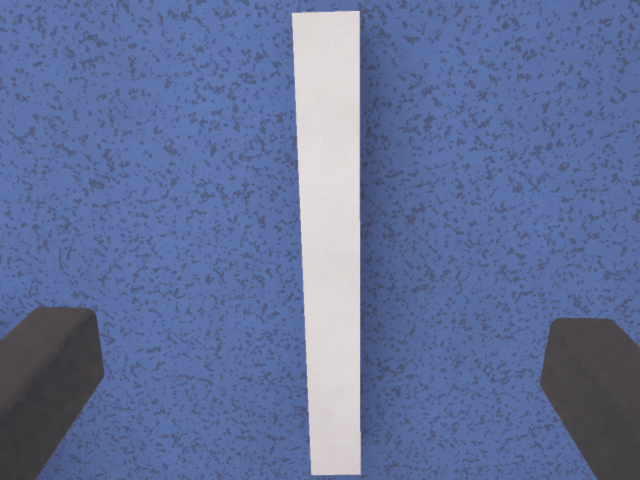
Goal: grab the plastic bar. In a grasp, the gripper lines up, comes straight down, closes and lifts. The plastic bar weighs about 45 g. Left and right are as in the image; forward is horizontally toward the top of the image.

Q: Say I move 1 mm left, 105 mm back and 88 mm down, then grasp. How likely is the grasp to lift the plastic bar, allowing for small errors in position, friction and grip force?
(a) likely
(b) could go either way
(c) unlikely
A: b

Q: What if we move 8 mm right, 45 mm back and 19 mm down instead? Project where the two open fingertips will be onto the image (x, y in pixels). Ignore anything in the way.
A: [189, 461] and [521, 468]

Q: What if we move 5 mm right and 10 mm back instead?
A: [135, 387] and [562, 397]

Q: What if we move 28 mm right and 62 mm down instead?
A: [278, 232] and [559, 238]

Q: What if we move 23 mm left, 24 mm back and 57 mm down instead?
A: [110, 312] and [383, 318]
